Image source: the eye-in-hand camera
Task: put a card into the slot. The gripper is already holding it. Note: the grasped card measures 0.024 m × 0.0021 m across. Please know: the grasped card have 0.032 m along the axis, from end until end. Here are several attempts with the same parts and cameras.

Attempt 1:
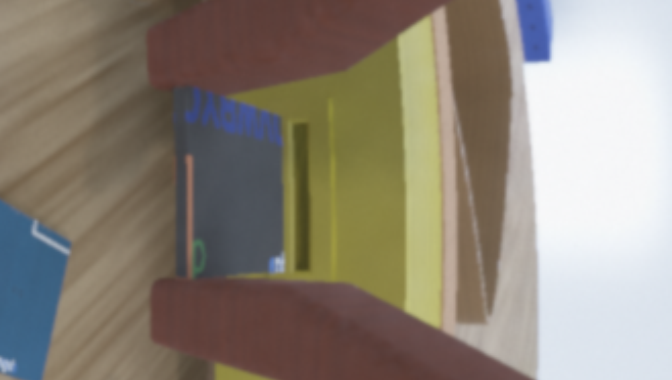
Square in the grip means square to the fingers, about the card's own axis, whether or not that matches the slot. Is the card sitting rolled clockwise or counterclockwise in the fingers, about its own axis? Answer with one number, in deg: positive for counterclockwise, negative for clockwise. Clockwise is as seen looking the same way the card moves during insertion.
0
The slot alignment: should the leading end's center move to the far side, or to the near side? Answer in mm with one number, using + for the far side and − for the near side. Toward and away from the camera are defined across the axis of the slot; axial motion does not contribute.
0.0
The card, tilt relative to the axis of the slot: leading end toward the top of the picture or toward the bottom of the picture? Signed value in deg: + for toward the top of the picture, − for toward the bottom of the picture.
0
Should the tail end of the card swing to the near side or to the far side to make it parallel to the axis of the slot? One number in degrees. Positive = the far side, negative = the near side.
0

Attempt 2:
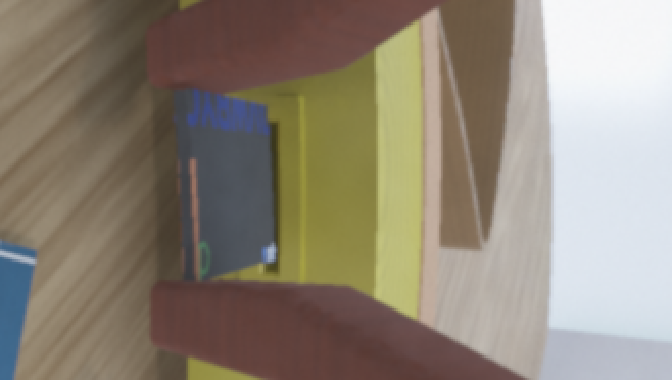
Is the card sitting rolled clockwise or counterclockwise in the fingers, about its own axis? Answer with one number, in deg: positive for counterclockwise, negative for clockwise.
1
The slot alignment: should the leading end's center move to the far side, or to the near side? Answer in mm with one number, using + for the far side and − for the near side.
2.0
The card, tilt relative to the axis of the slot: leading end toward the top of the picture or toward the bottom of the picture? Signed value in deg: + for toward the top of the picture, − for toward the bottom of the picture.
-4
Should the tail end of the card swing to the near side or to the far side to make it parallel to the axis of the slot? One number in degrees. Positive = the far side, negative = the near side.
7

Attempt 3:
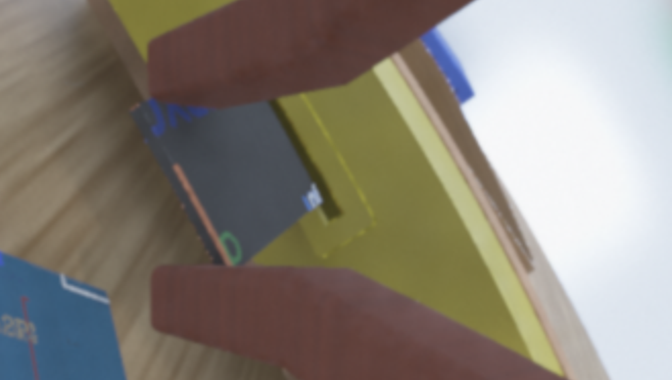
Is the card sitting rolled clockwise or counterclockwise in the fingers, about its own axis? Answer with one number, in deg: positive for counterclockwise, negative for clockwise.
23
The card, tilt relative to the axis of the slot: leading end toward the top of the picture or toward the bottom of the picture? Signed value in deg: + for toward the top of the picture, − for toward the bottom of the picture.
19
